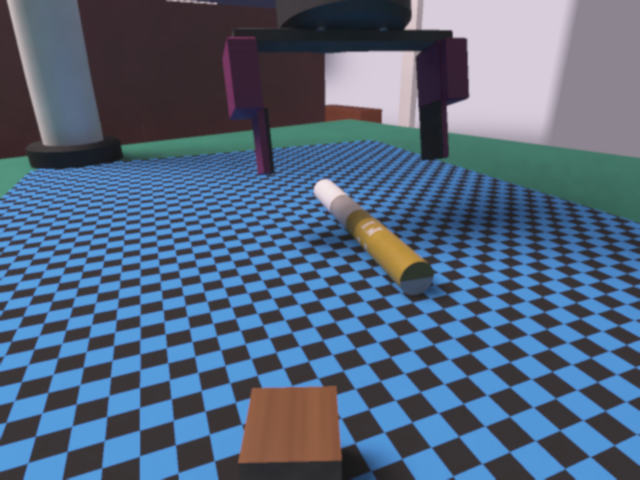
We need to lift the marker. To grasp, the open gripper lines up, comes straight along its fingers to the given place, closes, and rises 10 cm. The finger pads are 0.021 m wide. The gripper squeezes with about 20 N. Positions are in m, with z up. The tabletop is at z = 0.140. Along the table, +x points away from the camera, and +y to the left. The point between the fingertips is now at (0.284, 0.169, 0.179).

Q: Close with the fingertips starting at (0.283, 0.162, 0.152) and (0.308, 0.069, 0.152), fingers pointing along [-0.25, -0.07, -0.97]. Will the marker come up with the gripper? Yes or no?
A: No
